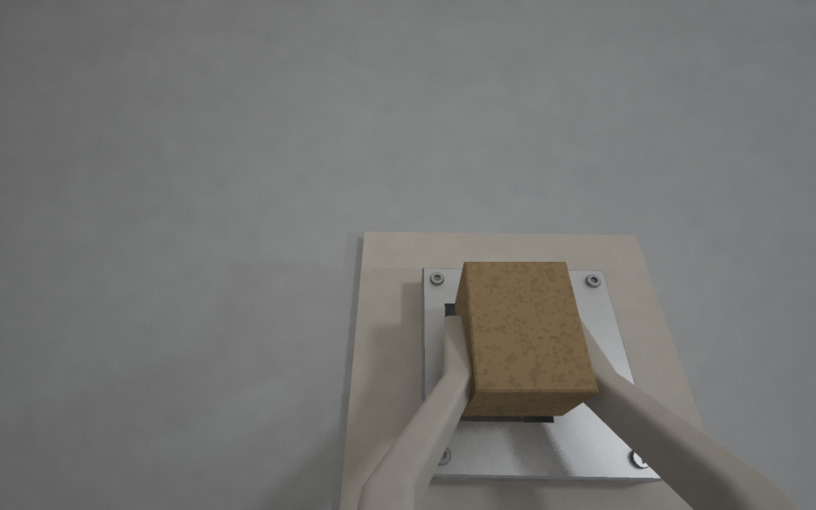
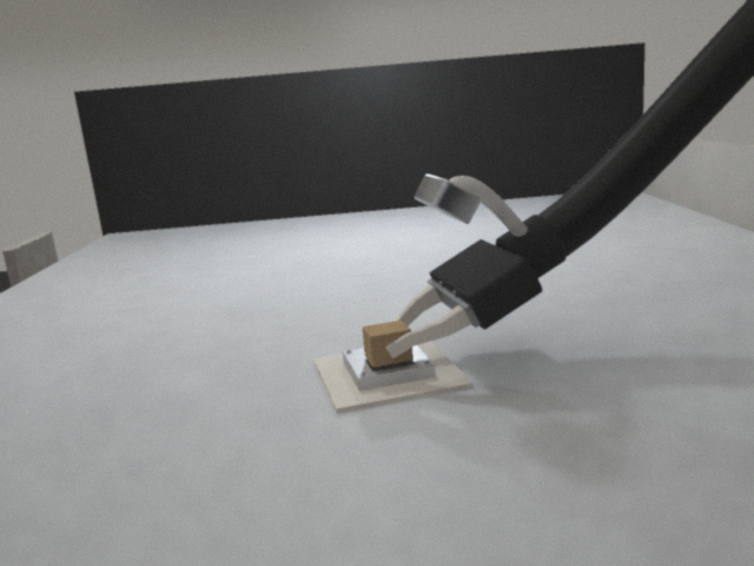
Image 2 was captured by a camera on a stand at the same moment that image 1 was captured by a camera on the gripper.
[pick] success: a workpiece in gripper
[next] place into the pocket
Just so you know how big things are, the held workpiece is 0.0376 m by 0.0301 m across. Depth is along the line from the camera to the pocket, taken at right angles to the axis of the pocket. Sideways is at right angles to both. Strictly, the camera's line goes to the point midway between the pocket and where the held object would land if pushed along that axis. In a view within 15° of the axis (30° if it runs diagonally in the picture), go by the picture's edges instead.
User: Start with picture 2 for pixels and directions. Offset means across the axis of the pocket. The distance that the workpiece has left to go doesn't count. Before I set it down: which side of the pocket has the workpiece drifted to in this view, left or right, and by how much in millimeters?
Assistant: Left, 0.6 millimeters

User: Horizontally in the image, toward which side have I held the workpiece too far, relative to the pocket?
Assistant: The left.

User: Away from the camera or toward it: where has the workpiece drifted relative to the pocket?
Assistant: Away from it
